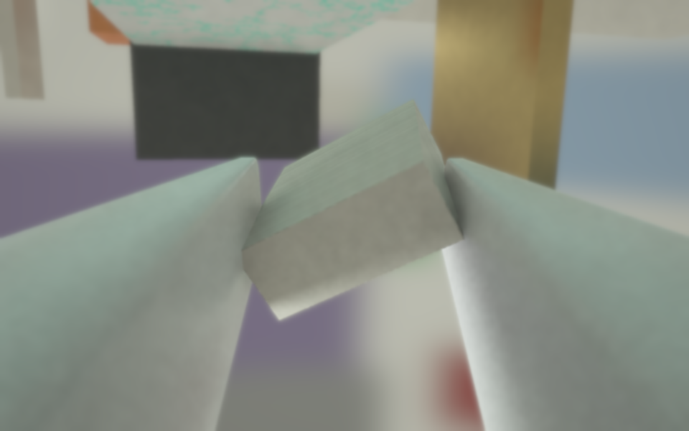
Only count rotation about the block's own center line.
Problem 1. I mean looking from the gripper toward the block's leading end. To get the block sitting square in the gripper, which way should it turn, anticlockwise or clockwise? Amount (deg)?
29° clockwise
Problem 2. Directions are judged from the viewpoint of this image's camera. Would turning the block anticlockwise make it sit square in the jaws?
no
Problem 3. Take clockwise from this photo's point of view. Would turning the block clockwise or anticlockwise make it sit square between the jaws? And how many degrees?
29° clockwise
